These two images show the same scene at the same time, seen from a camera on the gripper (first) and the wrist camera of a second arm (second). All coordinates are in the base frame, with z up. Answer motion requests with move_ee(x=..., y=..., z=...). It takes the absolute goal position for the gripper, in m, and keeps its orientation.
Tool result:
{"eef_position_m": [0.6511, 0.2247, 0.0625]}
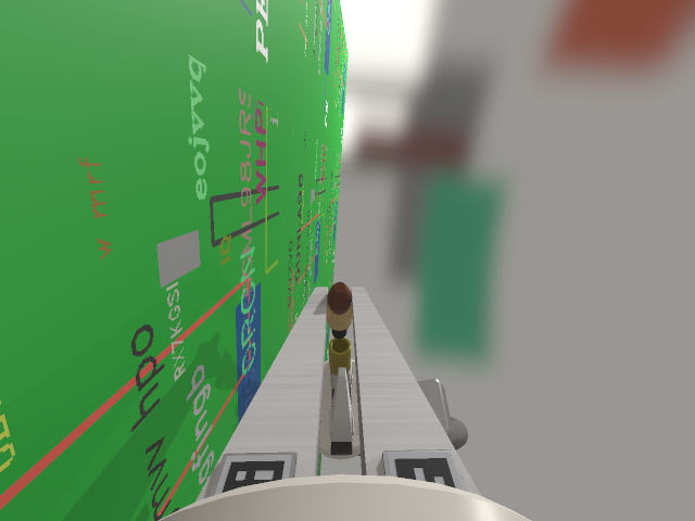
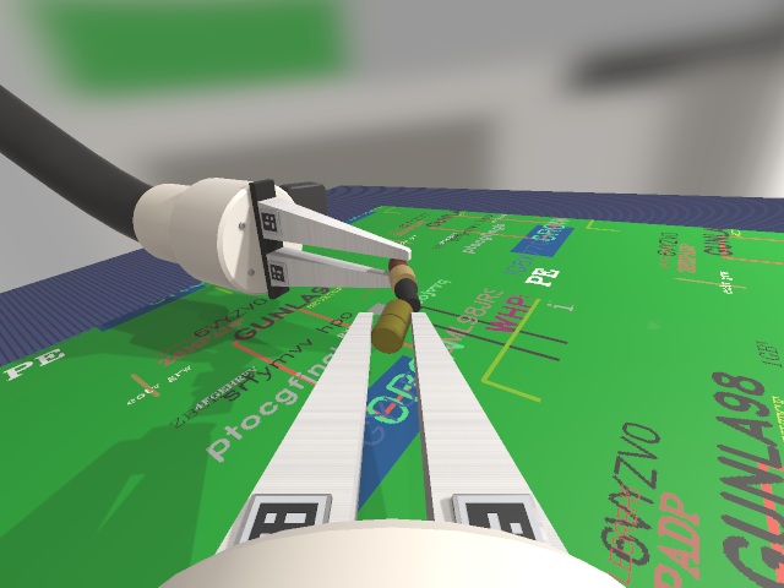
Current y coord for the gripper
0.2247

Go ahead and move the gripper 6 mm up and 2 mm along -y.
move_ee(x=0.6511, y=0.2227, z=0.0685)
